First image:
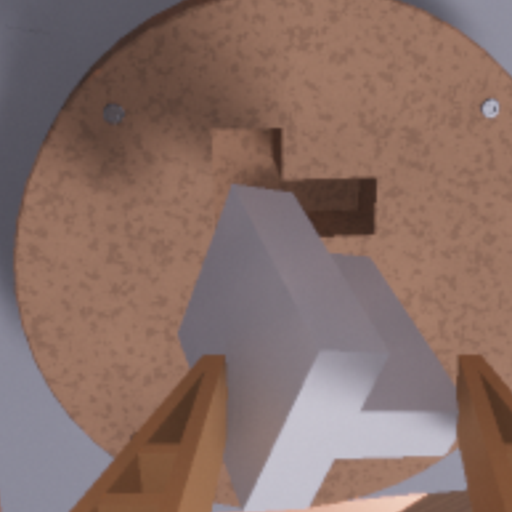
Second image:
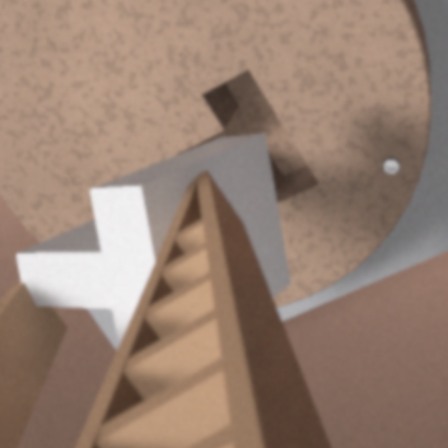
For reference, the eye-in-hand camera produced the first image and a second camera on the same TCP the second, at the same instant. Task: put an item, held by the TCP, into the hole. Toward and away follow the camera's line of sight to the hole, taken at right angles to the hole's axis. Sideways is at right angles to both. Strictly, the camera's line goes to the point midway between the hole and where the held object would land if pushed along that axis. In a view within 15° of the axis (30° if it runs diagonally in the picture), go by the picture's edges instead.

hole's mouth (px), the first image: [296, 209]
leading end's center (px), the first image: [285, 270]
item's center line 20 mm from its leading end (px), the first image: [326, 346]
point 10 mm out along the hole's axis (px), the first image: [303, 224]
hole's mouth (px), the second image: [227, 156]
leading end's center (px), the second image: [215, 211]
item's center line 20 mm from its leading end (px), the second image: [156, 242]
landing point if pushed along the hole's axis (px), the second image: [249, 145]
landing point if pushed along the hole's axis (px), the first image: [264, 209]
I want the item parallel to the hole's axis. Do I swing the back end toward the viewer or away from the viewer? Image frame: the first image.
toward
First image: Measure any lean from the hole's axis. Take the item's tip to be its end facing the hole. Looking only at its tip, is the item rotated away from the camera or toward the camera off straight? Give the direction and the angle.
Toward the camera, 20°
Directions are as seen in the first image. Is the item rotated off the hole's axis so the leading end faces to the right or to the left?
left
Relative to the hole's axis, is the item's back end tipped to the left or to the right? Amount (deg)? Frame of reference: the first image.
right, 5 degrees
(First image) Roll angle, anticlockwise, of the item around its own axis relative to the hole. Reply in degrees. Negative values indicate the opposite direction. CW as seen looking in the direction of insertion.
-17
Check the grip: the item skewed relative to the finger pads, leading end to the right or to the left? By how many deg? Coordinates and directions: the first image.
left, 22 degrees
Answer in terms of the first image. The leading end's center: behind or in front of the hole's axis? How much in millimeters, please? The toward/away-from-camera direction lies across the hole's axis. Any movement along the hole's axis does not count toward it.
in front, 2.6 mm
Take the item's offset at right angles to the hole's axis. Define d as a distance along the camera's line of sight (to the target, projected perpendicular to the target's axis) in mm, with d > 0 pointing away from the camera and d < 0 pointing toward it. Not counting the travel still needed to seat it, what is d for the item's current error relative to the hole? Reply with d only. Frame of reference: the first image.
-2.6
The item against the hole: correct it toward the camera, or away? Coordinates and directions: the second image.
away
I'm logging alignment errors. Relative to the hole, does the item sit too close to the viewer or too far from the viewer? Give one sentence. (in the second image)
It sits too close to the viewer.
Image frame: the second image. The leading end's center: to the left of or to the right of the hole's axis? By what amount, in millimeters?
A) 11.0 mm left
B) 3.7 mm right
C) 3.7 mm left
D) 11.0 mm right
B
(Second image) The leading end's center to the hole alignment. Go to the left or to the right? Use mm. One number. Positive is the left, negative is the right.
+3.7
